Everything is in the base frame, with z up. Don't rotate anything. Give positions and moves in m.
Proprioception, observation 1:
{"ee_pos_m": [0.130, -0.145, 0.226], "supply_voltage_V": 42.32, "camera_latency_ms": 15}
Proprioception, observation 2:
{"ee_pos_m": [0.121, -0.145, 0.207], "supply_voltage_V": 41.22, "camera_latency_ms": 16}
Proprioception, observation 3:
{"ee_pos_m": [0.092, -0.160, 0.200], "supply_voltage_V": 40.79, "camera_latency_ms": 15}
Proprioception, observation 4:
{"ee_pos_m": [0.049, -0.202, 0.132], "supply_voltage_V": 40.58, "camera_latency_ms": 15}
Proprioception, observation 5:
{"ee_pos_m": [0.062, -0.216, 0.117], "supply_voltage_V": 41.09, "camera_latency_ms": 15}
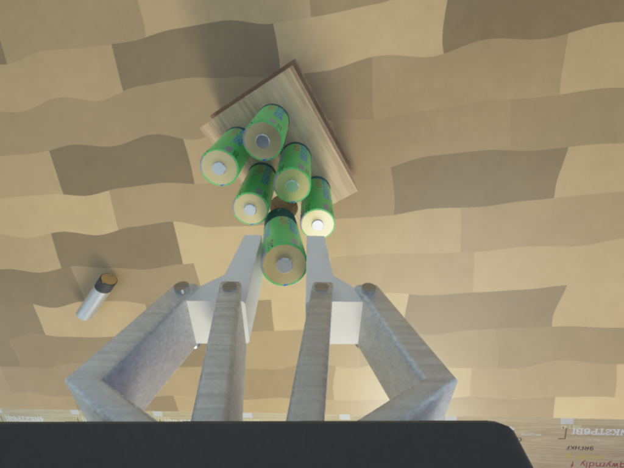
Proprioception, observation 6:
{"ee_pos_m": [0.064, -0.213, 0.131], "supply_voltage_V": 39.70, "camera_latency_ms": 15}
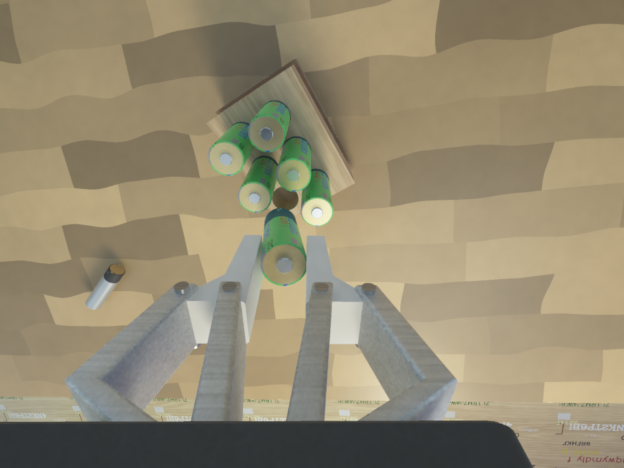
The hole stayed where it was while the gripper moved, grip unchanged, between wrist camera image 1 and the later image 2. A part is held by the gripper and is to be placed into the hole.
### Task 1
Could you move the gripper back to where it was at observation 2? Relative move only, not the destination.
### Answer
[0.057, 0.068, 0.076]
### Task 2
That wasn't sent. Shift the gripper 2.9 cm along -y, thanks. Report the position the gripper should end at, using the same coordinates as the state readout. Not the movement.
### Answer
[0.064, -0.242, 0.131]
